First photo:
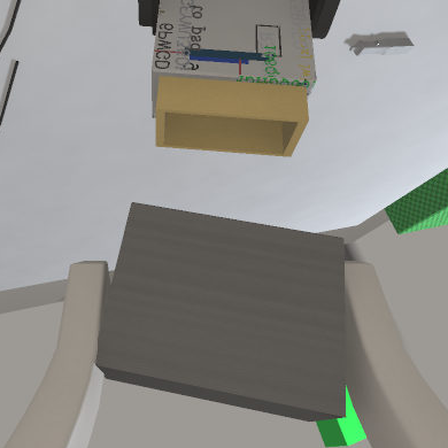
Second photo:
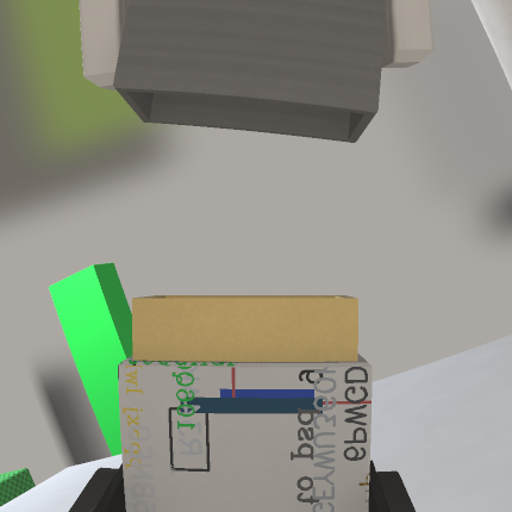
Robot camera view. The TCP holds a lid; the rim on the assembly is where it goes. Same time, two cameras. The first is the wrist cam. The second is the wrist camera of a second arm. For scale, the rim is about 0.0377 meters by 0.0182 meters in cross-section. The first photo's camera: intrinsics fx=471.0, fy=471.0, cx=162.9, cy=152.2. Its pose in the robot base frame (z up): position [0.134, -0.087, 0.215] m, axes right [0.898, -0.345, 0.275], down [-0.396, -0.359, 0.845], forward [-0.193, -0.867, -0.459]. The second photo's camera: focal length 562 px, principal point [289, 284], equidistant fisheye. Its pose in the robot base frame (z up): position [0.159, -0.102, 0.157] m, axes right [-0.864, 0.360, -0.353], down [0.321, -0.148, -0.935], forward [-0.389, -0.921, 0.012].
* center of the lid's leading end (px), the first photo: [229, 239]
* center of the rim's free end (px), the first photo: [227, 134]
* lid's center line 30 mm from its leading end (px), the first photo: [210, 391]
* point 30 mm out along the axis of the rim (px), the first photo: [225, 243]
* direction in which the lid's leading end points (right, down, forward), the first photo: [0.19, -0.84, 0.51]
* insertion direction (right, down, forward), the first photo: [0.08, -0.86, 0.50]
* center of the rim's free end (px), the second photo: [247, 296]
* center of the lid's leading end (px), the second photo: [246, 115]
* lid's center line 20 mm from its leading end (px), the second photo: [259, 13]
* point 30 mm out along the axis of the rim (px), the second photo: [248, 133]
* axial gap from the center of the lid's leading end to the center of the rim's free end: 31 mm
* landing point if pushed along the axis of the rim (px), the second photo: [244, 297]
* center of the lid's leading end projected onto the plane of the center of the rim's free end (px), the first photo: [230, 119]

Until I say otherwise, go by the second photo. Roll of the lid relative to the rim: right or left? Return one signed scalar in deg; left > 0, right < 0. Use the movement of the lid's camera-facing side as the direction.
-1

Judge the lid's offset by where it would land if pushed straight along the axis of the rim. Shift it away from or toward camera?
Away

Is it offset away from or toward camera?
Toward

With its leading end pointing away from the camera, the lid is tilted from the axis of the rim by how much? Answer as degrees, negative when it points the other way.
1

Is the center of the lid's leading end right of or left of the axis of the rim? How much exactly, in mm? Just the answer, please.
0 mm

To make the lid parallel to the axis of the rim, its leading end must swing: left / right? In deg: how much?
right, 6°

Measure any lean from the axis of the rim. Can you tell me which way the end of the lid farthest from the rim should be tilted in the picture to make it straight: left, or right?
Left

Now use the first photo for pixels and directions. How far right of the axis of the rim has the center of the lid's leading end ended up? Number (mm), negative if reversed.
1
